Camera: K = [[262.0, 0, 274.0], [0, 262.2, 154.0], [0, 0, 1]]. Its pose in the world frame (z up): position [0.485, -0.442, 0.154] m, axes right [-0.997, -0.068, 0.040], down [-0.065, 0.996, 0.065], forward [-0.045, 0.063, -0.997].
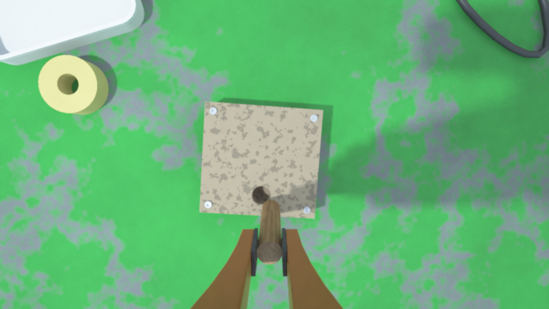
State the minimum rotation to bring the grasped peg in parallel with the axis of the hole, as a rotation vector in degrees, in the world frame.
[7, -2, 0]
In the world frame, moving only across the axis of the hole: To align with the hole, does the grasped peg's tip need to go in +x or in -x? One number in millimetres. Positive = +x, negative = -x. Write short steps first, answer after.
Move right ≈ -6.0 mm, along [-1.00, -0.07, 0.00]
Move down in the image ≈ -7.4 mm, along [-0.07, 1.00, 0.00]
x: -6.0 × -1.0 + -7.4 × -0.07 = 6.5 mm
So: 6.5
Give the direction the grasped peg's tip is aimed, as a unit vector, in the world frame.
[-0.03, -0.12, -0.99]
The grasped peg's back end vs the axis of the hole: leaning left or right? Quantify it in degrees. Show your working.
Tip at (271, 208)
50 mm back along its center line: (269, 252)
If it were straight, that would be at (274, 239)
The difference has a component of 4.6 px left
At about 2.28 px/mm, that's 4.6 / 2.28 = 2.0 mm
Its back end leans asin(2.0 / 50) = 2° that way, so its tip points right
So: Left, 2 deg
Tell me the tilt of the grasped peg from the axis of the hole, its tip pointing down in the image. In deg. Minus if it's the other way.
-7
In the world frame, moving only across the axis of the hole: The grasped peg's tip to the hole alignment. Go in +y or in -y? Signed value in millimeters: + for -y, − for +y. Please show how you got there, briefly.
Move right ≈ -6.0 mm, along [-1.00, -0.07, 0.00]
Move down in the image ≈ -7.4 mm, along [-0.07, 1.00, 0.00]
y: -6.0 × -0.07 + -7.4 × 1.0 = -7.0 mm
So: 7.0
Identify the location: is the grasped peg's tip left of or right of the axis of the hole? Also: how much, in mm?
Right, 6.0 mm
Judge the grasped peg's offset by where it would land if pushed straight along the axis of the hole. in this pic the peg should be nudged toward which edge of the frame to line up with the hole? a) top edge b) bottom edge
a
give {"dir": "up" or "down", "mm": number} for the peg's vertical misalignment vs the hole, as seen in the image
{"dir": "down", "mm": 7.4}
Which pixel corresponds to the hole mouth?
(261, 195)
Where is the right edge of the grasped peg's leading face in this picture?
(279, 208)
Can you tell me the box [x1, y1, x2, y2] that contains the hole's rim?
[252, 186, 270, 204]
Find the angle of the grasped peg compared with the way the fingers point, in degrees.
0 deg
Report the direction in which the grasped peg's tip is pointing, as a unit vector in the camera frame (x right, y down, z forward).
[0.00, -0.18, 0.98]
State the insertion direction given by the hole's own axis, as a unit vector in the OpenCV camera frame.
[-0.04, -0.07, 1.00]
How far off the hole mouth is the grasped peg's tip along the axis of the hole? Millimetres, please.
Hard to tell from nearly end-on: roughly 0 to 14 mm. A side view would settle it.
